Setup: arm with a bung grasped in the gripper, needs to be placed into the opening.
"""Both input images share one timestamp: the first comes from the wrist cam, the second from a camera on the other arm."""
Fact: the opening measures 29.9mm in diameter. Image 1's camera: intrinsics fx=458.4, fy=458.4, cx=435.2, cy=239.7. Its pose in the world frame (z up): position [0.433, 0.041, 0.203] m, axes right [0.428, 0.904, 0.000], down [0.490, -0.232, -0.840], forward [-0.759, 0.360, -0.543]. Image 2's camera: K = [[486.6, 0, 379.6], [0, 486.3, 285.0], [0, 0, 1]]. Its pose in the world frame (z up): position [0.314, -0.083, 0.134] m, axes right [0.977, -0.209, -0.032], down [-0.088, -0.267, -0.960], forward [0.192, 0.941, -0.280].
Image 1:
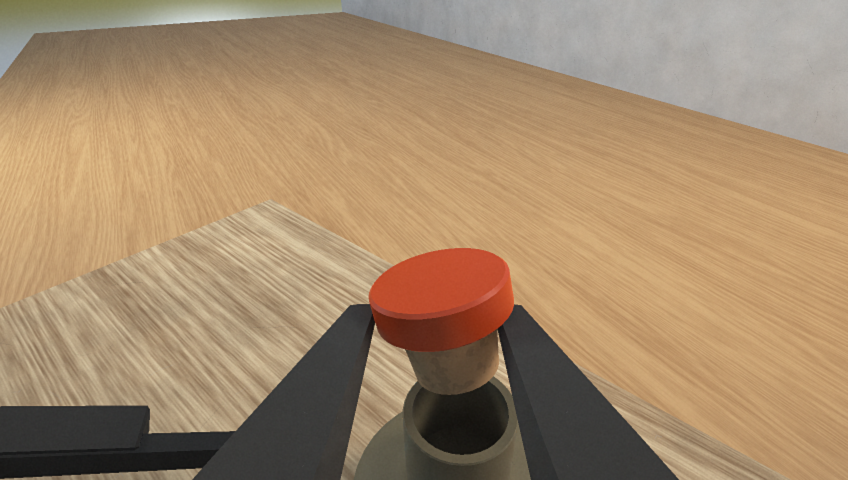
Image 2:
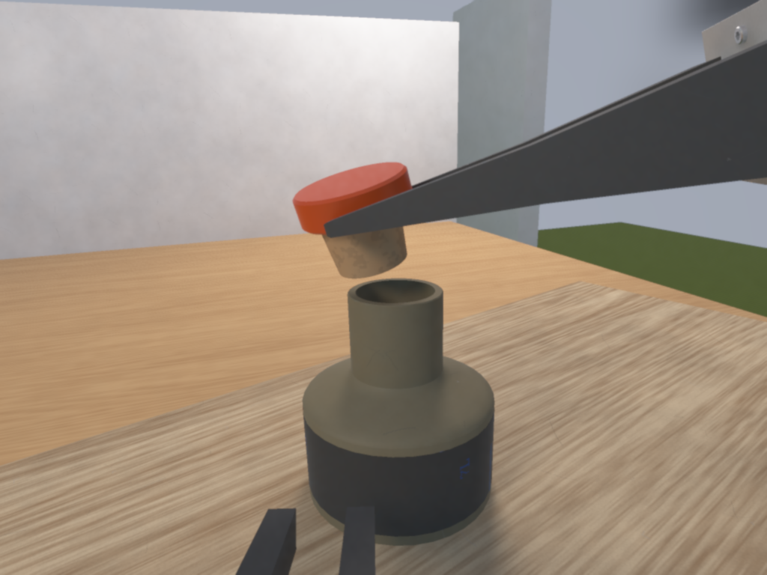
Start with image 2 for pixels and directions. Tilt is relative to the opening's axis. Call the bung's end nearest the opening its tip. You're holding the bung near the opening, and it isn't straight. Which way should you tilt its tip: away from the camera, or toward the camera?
toward
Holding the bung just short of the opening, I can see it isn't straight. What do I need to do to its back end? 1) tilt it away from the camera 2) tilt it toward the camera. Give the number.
1
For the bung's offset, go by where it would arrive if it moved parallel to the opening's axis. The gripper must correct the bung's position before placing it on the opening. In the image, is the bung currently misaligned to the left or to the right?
To the left
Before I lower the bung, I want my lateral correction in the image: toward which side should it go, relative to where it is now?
The right.
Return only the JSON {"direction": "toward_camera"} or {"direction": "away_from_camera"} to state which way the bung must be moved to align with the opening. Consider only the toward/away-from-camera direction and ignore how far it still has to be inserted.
{"direction": "toward_camera"}
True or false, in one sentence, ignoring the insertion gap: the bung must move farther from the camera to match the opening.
False, it must not move farther from the camera.
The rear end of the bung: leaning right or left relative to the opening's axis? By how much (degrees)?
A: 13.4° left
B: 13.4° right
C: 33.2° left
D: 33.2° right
A
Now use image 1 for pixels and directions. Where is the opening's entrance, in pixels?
[460, 409]
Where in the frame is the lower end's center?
[457, 365]
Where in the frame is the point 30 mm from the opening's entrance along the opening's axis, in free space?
[463, 340]
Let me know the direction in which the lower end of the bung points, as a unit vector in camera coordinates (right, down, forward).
[0.20, 0.91, 0.36]
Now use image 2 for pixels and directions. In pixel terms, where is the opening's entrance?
[395, 290]
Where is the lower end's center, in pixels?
[372, 261]
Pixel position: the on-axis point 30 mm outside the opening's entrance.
[393, 210]
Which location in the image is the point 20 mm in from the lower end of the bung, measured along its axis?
[357, 211]
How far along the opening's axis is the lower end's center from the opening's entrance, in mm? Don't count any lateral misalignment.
11 mm
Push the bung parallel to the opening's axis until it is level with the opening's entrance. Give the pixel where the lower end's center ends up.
[373, 290]
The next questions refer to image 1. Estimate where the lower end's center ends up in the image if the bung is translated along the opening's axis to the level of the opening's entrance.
[456, 388]
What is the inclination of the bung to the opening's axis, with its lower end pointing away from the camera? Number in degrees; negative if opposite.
-10.3
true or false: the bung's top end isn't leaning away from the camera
false
